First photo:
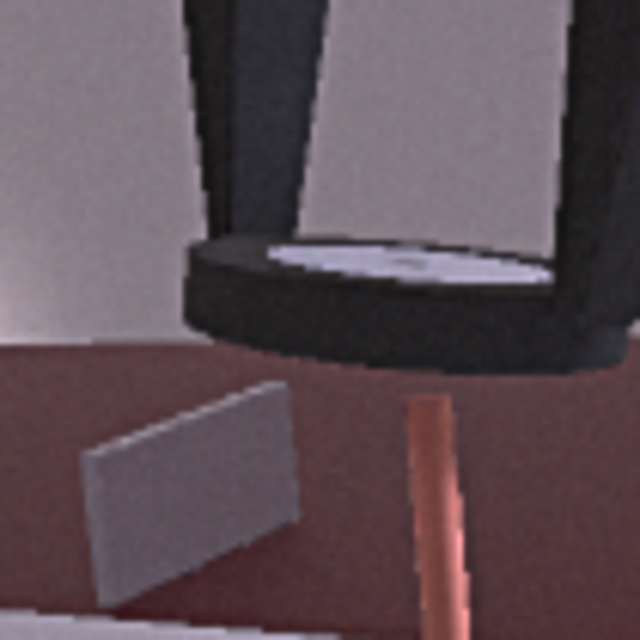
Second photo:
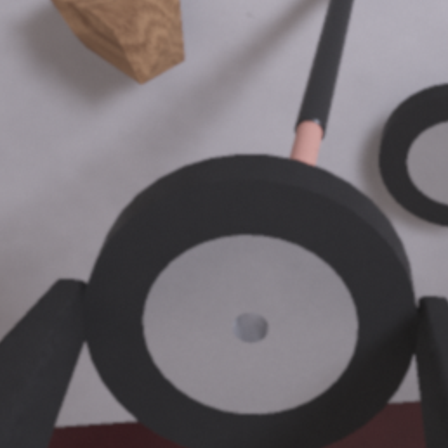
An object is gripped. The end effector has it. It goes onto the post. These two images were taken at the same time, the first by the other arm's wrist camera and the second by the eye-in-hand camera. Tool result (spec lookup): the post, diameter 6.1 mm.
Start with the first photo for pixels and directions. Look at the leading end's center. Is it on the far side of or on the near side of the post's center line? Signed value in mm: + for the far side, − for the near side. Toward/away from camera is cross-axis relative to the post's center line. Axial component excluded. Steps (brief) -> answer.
The first photo: leading end at (401, 338), post at (427, 398)
The second photo: leading end at (254, 292), post at (277, 260)
Let g be the gap along the axis, d the offset away from the first photo's camera, and s the offset to the right in the first photo
s ≈ -2.8 mm
In the first photo it looks 8.2 mm out along the axis: 0.98 g + 0.18 d = 8.2
In the second photo it looks -2.7 mm across the axis (right is positive): -0.82 d + 0.57 s = -2.7
Solving: g = 8.1 mm, d = 1.3 mm
=> 1.3
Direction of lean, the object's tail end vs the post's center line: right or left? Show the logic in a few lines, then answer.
Leading end at (401, 338)
10 mm back along its center line: (409, 262)
If it were straight, that would be at (395, 262)
The difference has a component of 13.9 px right
At about 7.68 px/mm, that's 13.9 / 7.68 = 1.8 mm
Its tail end leans asin(1.8 / 10) = 10° that way, so its leading end points left
=> Right
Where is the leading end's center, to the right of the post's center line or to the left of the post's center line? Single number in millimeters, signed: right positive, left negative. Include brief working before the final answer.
Leading end at (401, 338), post at (427, 398)
Gap along the axis ≈ 8.0 mm
Pushed straight on, it lands at (406, 398)
Its miss has a component of 21.0 px left
Scale that way ≈ 7.58 px/mm
Offset = 21.0 / 7.58 = 2.8 mm
=> -2.8
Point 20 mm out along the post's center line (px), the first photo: (415, 246)
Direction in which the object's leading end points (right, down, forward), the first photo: [-0.06, 0.97, 0.25]
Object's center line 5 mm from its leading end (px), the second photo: (252, 310)
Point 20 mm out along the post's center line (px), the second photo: (258, 341)
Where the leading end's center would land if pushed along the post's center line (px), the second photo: (262, 262)
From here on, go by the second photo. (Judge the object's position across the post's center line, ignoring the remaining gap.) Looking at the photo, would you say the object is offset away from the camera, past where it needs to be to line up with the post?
Yes
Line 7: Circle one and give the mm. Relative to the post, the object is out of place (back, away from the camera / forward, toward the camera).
Back, away from the camera, 1.5 mm
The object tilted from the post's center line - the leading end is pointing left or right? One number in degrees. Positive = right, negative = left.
-5
